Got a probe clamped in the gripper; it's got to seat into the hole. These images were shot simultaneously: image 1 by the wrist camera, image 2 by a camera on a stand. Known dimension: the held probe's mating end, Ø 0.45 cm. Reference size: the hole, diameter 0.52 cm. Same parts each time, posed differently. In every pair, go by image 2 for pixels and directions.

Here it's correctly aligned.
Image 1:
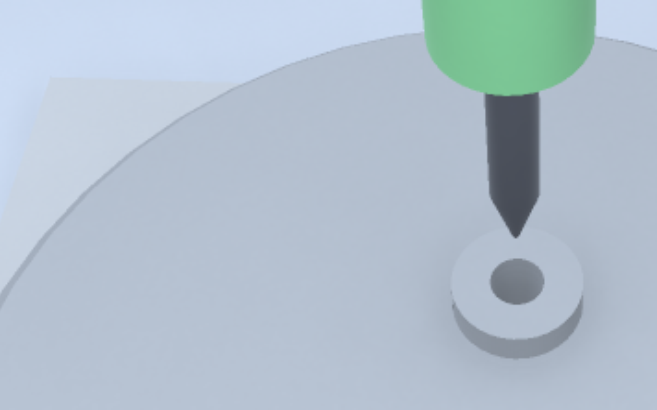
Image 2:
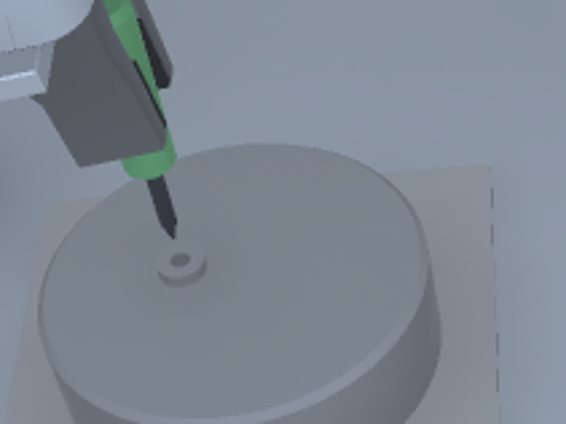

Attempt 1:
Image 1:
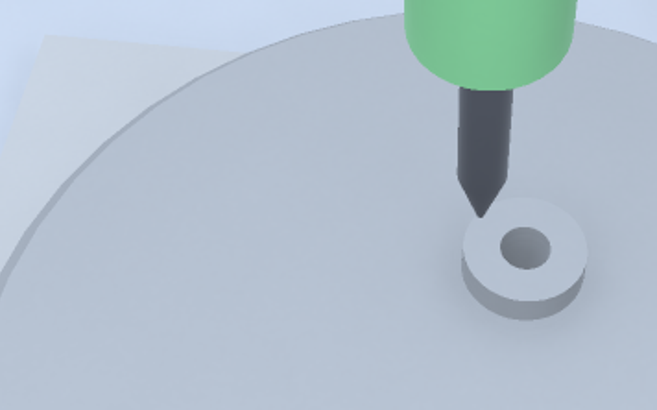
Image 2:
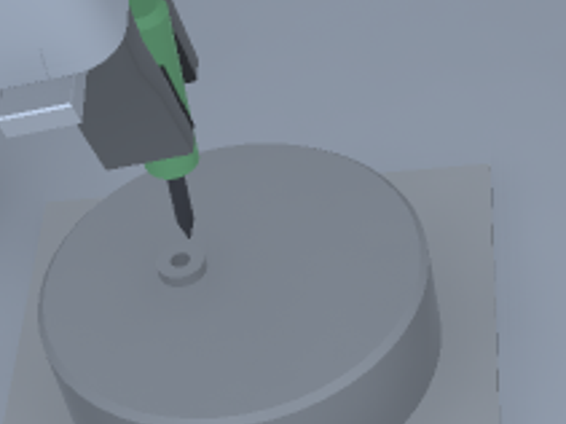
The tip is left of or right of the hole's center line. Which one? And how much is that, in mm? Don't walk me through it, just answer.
3.9 mm right
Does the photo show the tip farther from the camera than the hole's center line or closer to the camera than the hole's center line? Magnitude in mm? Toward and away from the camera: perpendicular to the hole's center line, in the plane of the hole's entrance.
6.3 mm closer

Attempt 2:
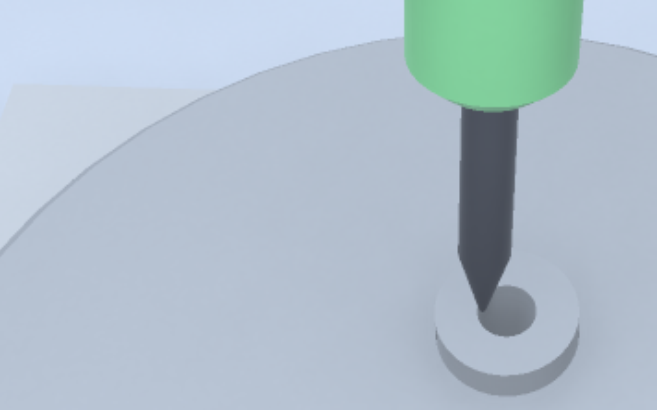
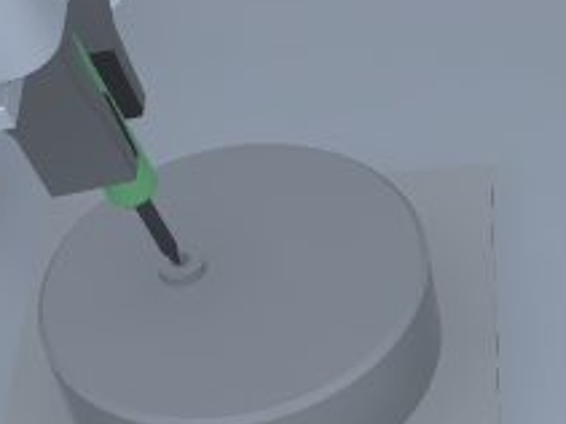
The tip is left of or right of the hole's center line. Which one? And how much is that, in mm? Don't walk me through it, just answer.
0.6 mm left
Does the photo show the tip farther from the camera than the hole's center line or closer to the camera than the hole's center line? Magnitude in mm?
2.0 mm closer
